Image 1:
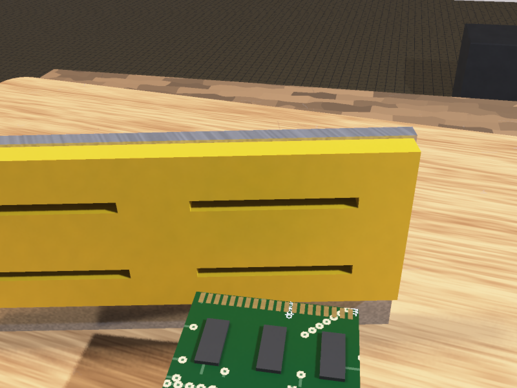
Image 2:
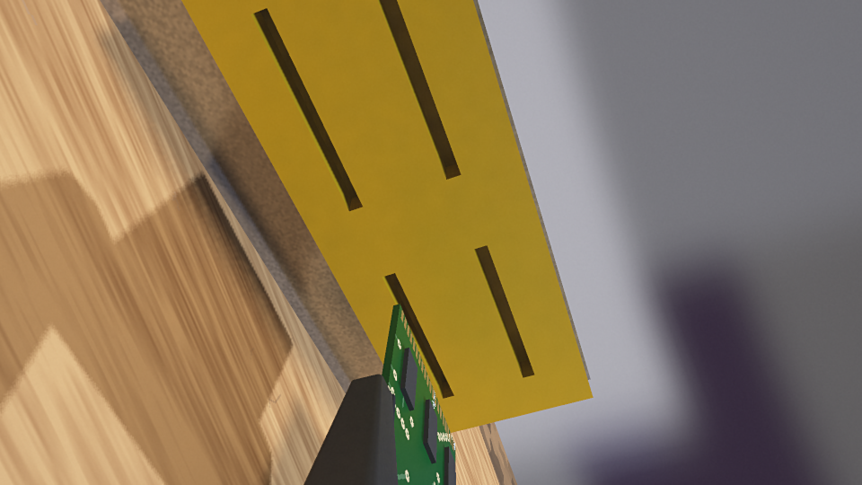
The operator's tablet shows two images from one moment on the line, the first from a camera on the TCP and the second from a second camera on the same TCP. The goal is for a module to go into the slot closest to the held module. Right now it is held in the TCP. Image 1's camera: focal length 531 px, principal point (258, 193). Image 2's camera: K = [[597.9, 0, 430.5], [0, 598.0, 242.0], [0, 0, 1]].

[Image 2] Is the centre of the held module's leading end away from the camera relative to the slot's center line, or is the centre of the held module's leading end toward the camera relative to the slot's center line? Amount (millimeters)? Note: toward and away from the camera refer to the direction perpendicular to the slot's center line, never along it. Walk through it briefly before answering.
Image 2: leading end at (426, 378), slot at (420, 340)
Image 1: leading end at (276, 301), slot at (274, 271)
Let g be the gap along the axis, d the offset away from image 2's camera, and s the offset to the right in image 2
s ≈ 1.3 mm
In image 2 it looks 8.8 mm out along the axis: 0.67 g + 0.74 d = 8.8
In image 1 it looks 0.0 mm across the axis (right is positive): 0.93 d + 0.37 s = 0.0
Solving: g = 13.7 mm, d = -0.5 mm
Final answer: Toward, 0.5 mm
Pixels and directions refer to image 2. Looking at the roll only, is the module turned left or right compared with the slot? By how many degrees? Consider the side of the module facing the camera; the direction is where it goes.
Right, 2 degrees
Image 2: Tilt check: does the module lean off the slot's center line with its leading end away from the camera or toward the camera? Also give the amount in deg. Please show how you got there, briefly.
Leading end at (426, 378)
20 mm back along its center line: (422, 440)
If it were straight, that would be at (426, 450)
The difference has a component of 9.1 px toward the camera
At about 3.2 px/mm, that's 9.1 / 3.2 = 2.8 mm
Its back end leans asin(2.8 / 20) = 8° that way, so its leading end points away from the camera
Final answer: Away, 8 degrees
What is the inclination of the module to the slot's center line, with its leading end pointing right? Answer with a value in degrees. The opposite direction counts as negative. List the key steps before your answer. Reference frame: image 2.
Leading end at (426, 378)
20 mm back along its center line: (422, 440)
If it were straight, that would be at (426, 450)
The difference has a component of 4.0 px left
At about 4.88 px/mm, that's 4.0 / 4.88 = 0.8 mm
Its back end leans asin(0.8 / 20) = 2° that way, so its leading end points right
Final answer: 2
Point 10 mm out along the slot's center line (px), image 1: (275, 296)
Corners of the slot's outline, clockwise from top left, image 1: (196, 268), (352, 265), (351, 274), (197, 277)
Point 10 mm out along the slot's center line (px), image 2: (420, 369)
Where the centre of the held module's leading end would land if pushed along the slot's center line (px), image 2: (425, 339)
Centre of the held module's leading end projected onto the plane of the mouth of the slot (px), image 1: (274, 267)
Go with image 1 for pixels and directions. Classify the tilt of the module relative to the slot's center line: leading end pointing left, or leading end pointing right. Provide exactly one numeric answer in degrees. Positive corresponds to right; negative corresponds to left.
8
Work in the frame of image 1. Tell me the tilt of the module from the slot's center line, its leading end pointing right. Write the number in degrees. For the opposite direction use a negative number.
8
